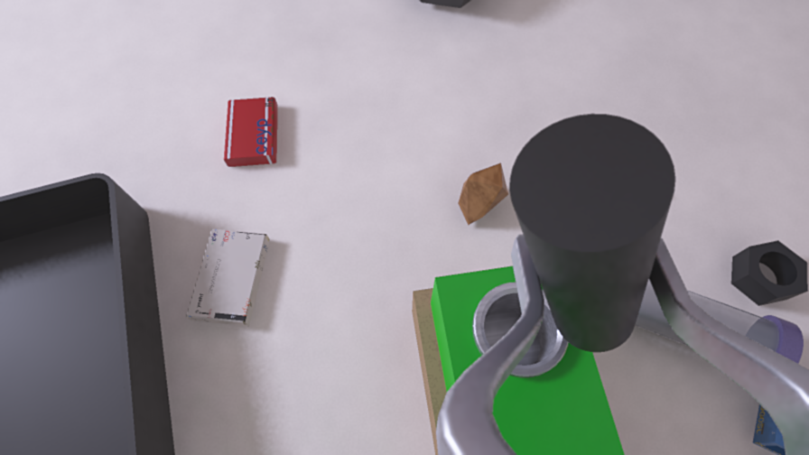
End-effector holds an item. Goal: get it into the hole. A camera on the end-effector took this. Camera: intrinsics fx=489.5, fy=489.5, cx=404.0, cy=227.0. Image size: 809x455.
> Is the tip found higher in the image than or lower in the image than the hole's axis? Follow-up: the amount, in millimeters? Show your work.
Tip at (593, 313), hole at (521, 327)
Gap along the axis ≈ 15.6 mm
Pushed straight in, it lands at (576, 325)
Its miss has a component of 1.5 px up in the image
Scale that way ≈ 3.07 px/mm
Offset = 1.5 / 3.07 = 0.5 mm
Answer: Higher, 0.5 mm
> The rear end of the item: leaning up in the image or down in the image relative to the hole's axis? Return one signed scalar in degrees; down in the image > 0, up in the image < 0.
1
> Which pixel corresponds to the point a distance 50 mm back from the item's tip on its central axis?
(590, 257)
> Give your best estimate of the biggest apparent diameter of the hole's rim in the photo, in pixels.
77 px
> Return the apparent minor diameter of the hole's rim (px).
69 px
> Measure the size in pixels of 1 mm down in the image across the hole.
3.1
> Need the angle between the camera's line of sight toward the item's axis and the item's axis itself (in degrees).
13°
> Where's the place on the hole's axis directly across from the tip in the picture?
(532, 314)
